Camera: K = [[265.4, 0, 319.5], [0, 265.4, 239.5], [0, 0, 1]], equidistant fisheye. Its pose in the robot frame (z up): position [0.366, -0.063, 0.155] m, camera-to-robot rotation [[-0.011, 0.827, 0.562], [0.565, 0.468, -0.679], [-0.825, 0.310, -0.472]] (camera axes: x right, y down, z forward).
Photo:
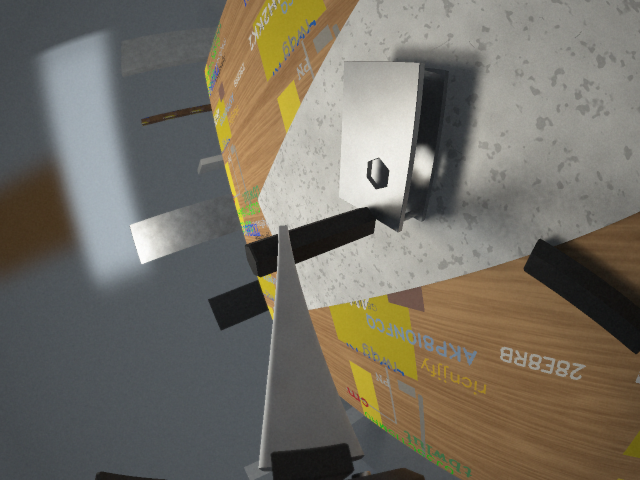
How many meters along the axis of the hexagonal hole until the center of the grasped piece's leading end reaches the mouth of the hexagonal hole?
0.0020 m

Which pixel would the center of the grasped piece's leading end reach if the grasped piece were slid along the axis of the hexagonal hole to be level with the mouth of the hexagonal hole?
(368, 219)

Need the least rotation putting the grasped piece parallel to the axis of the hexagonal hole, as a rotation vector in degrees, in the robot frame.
[-1, 0, 0]

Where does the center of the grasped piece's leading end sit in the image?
(366, 220)

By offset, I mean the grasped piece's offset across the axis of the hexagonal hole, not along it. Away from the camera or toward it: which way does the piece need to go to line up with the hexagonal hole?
toward

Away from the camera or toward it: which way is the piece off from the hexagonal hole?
away

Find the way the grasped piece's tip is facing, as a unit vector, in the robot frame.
[0.01, 0.01, -1.00]

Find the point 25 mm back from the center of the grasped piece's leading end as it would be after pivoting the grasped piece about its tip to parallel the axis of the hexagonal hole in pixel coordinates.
(339, 230)

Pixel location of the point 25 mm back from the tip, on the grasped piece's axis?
(339, 229)

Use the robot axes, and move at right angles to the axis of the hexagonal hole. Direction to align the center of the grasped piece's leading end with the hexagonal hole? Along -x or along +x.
-x

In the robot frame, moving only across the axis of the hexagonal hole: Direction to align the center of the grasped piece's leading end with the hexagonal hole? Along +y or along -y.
+y

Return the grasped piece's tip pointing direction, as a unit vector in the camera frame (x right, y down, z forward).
[0.83, -0.30, 0.47]

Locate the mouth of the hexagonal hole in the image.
(377, 173)

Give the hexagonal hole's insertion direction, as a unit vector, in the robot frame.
[0.00, 0.00, -1.00]

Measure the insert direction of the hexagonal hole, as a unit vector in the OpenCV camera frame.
[0.83, -0.31, 0.47]

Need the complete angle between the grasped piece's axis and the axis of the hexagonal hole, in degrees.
1°
